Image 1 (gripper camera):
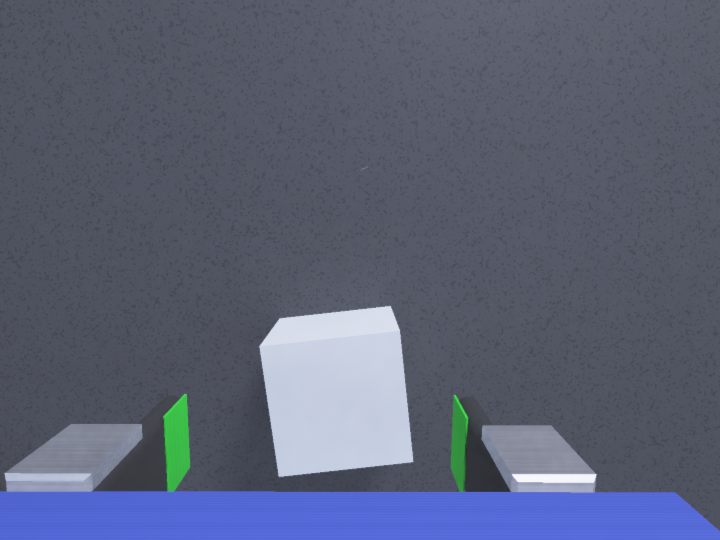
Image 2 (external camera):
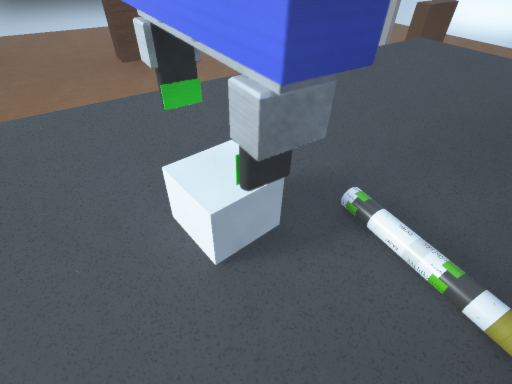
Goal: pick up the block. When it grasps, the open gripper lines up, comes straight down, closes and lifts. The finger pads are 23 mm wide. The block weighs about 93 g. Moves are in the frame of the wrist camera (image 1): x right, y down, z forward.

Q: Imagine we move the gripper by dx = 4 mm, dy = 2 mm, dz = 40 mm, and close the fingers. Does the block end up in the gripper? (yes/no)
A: yes

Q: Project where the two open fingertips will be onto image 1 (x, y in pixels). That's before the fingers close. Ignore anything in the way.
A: [240, 396] and [441, 397]

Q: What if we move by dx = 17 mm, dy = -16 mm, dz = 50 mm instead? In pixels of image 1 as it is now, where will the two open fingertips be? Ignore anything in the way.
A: [278, 346] and [467, 347]

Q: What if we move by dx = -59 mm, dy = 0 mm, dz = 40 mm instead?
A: [80, 392] and [281, 393]
